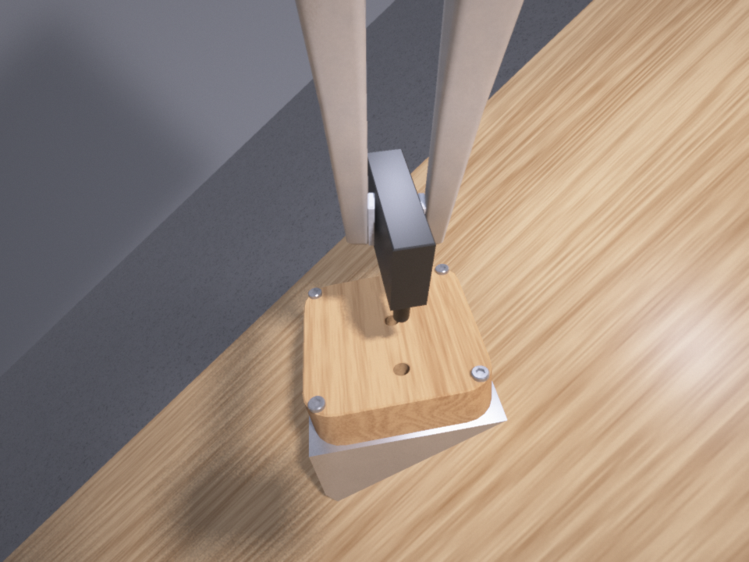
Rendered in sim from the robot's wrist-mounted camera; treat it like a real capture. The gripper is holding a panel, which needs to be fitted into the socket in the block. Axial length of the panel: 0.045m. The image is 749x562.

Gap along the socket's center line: 22.7 mm
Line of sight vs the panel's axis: 36 degrees
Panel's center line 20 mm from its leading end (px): (394, 251)
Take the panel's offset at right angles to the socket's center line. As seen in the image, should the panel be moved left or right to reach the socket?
Left
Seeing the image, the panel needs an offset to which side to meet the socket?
The left
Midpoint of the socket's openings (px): (396, 342)
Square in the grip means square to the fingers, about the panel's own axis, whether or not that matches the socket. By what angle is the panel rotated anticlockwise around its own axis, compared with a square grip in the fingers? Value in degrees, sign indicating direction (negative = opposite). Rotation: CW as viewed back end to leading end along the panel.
+11
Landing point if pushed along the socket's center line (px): (400, 330)
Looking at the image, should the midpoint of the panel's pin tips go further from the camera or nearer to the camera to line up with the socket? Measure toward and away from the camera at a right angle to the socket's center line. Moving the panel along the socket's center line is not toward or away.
Nearer
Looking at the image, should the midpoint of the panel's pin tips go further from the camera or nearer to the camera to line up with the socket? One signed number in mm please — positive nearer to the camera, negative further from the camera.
+6.2
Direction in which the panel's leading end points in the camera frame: [0.00, 0.60, 0.80]
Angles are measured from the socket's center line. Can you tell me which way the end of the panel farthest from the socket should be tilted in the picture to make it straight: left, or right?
Left
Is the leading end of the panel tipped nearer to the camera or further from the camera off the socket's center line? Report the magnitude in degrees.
15 degrees further
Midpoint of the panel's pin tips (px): (392, 286)
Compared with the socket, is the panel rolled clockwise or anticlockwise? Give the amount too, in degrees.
4 degrees anticlockwise
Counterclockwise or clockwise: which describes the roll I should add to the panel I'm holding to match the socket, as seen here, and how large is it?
Clockwise, 4°.
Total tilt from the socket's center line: 17 degrees
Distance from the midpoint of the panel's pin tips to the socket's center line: 6.7 mm
